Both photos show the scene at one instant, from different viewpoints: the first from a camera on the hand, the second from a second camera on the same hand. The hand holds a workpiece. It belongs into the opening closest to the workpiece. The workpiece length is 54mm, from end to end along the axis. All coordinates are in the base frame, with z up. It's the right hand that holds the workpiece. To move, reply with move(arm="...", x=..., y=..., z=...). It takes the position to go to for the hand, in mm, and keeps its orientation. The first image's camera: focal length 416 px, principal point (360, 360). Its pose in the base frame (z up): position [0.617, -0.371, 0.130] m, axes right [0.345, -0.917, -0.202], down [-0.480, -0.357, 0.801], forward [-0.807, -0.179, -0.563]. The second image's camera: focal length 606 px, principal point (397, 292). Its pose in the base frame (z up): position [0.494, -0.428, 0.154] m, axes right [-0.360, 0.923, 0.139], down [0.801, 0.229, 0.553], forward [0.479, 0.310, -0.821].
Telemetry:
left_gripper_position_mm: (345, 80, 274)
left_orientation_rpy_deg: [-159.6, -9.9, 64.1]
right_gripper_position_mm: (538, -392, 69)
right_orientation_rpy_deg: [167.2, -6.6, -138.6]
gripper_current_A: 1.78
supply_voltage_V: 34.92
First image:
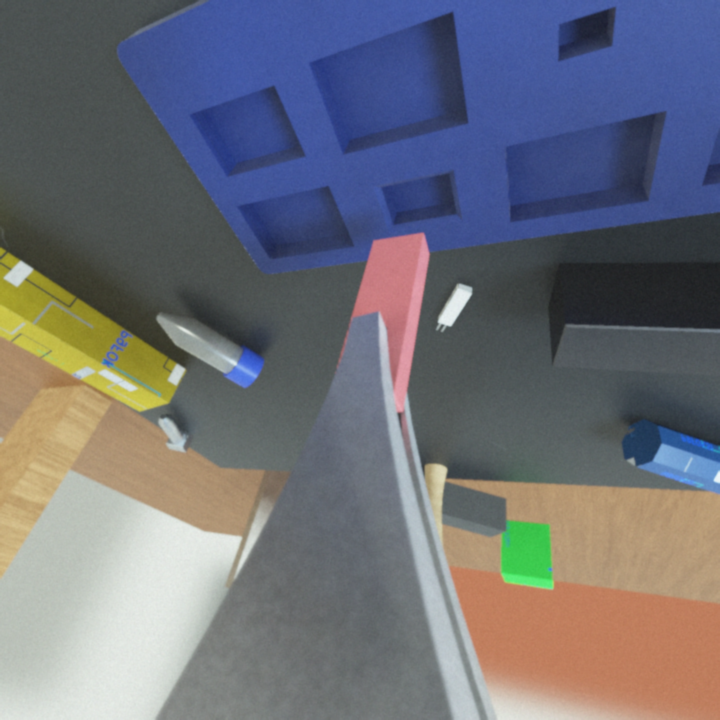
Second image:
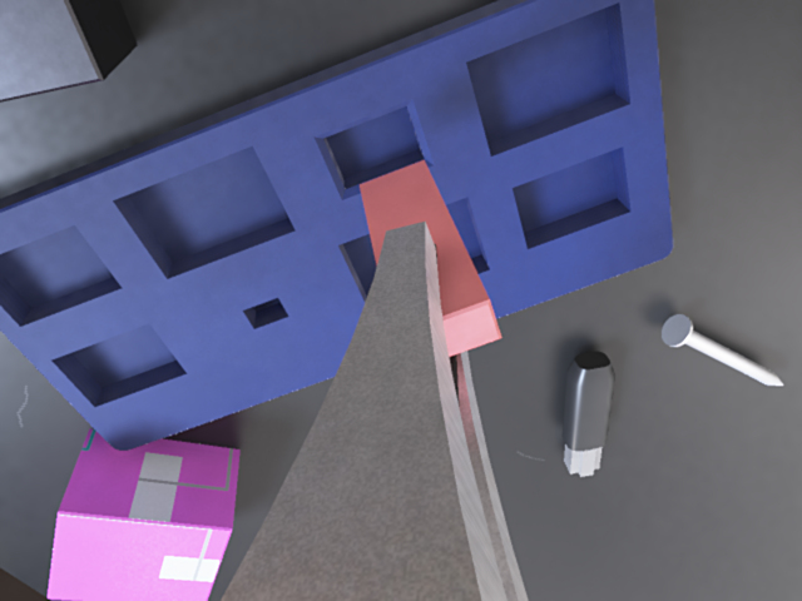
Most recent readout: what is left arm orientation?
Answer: [-159.6, -9.9, 64.1]
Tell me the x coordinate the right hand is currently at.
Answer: 538 mm
